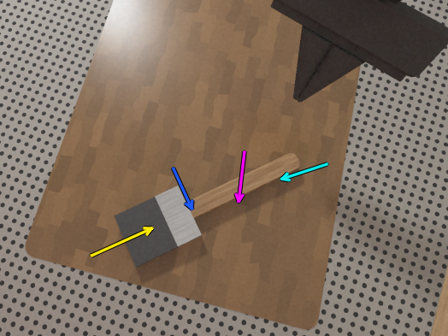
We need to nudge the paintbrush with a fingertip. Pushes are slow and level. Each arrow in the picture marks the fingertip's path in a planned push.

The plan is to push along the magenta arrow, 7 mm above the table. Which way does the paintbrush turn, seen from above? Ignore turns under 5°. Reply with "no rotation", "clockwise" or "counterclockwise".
clockwise
